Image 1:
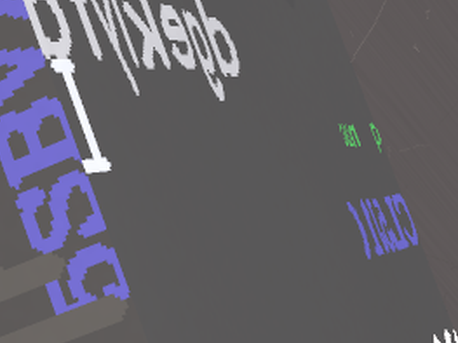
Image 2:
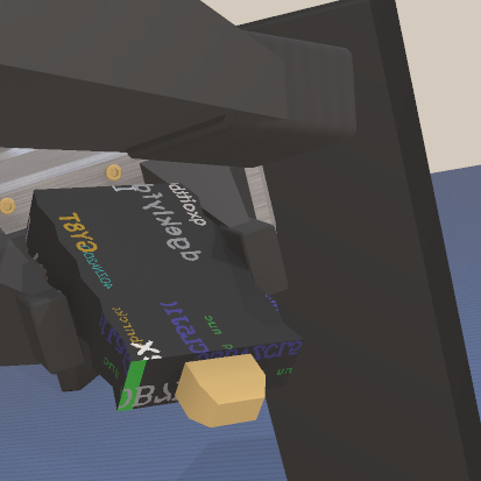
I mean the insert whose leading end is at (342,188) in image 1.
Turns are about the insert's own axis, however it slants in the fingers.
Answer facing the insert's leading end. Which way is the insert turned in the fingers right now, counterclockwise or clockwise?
clockwise
